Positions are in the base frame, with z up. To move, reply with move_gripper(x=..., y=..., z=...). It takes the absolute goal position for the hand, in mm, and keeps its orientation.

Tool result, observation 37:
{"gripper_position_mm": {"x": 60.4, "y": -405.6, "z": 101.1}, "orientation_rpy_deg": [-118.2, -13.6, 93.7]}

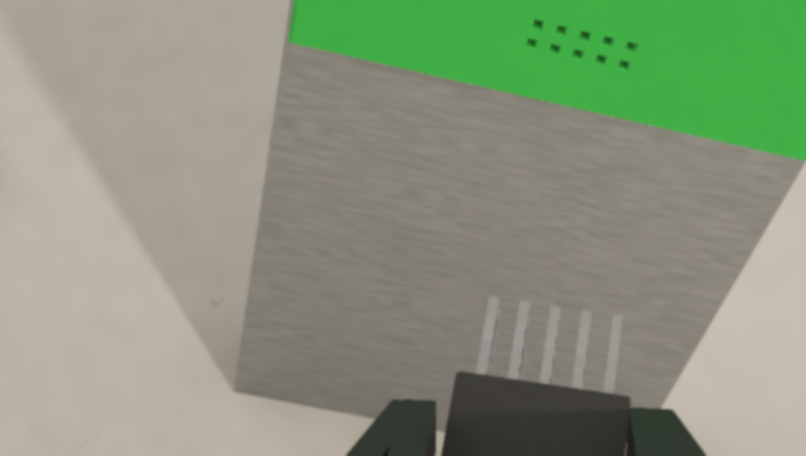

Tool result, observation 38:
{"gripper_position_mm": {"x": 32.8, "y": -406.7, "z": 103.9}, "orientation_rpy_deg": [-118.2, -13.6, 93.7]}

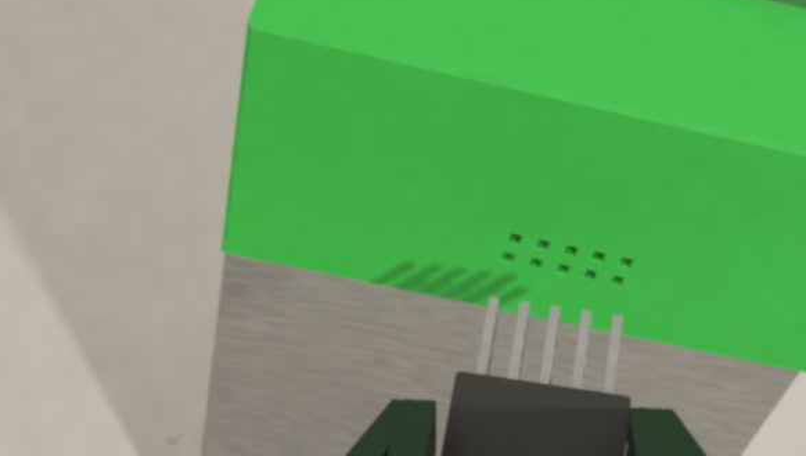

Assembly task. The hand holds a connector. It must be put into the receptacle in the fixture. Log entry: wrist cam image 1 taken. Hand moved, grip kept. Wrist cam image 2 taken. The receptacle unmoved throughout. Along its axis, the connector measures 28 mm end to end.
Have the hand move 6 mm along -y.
move_gripper(x=32.8, y=-412.7, z=103.9)

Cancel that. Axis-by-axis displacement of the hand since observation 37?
{"x": -27.6, "y": -1.1, "z": 2.8}
